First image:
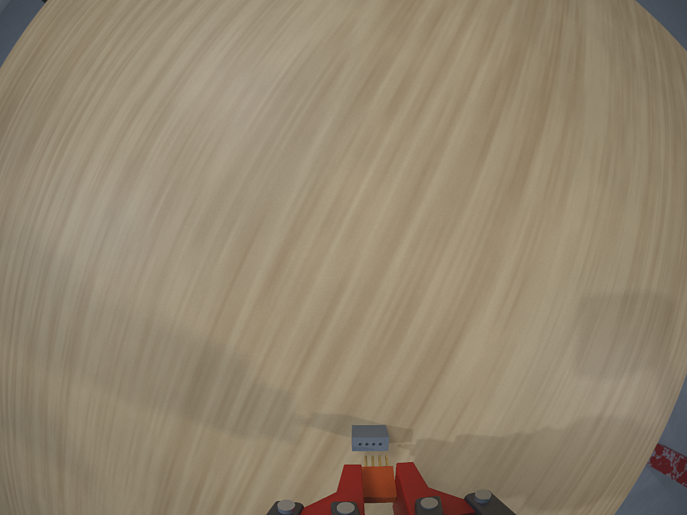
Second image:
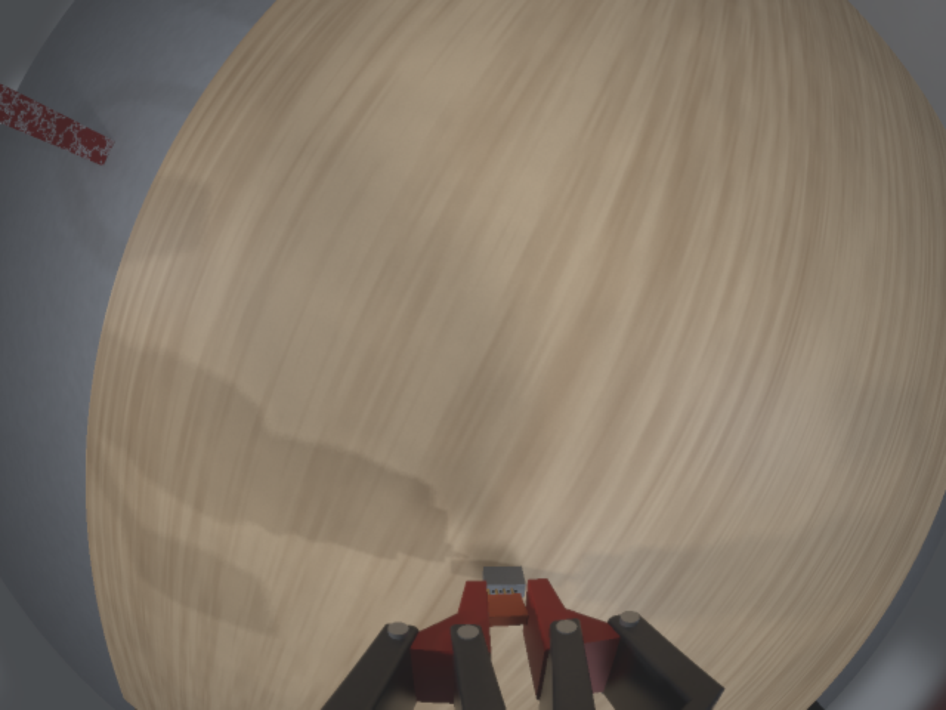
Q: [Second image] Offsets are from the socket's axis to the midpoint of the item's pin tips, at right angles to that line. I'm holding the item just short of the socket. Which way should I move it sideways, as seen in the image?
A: Right.

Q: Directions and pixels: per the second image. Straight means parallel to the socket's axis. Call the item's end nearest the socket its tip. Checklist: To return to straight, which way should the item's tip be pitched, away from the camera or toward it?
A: The tip should be pitched 13° toward the camera.

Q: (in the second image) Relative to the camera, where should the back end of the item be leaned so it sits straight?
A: Away from the camera

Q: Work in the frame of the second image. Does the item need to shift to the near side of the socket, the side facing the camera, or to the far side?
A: far

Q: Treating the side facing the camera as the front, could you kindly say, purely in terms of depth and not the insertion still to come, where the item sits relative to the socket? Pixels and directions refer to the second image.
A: In front of it

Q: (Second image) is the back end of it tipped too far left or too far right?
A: right
